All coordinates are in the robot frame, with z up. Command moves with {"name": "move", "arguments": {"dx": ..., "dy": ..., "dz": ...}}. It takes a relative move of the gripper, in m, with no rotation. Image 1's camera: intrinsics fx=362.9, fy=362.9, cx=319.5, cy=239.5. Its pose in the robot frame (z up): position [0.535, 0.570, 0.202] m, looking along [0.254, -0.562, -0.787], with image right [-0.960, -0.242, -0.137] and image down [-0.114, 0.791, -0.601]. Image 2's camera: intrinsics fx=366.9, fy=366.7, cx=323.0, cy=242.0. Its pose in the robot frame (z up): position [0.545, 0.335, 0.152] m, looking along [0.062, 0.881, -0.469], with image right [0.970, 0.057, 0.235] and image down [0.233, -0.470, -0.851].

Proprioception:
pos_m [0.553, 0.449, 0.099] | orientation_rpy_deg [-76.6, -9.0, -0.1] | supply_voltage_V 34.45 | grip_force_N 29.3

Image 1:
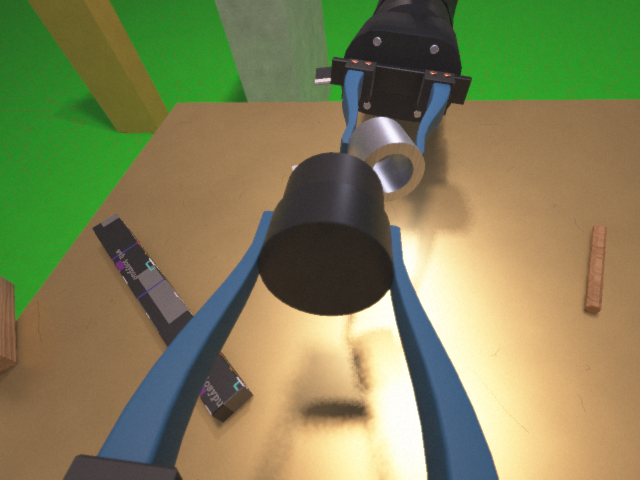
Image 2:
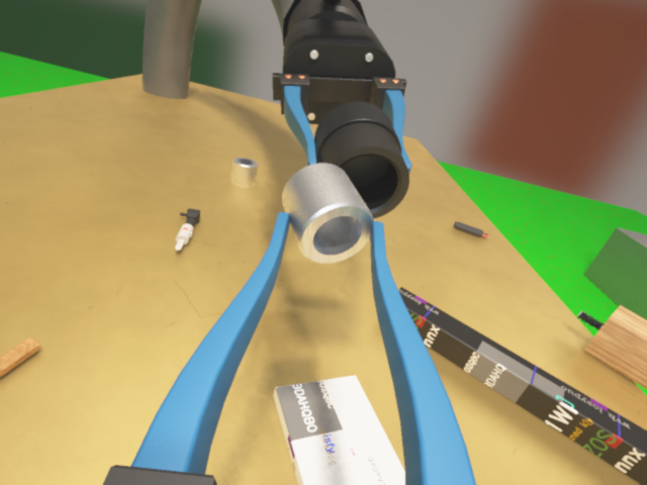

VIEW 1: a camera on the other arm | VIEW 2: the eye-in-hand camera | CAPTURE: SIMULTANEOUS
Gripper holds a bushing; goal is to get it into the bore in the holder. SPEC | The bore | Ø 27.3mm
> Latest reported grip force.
29.3 N
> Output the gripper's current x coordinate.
0.553
